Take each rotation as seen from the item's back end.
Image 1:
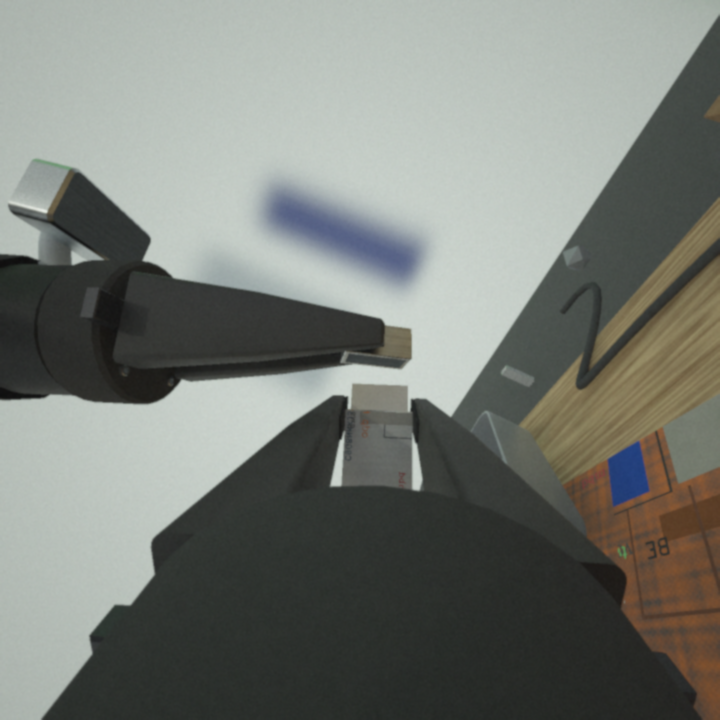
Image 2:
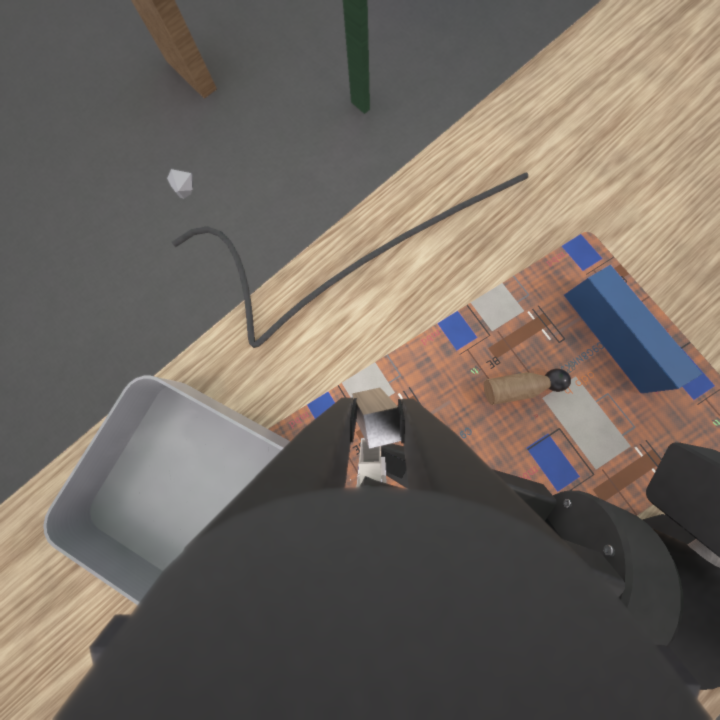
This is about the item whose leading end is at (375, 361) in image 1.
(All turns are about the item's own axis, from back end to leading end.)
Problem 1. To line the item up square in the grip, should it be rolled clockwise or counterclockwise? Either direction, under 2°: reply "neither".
Clockwise

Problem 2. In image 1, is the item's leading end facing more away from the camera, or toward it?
Toward

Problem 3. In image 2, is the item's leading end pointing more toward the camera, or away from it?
Away
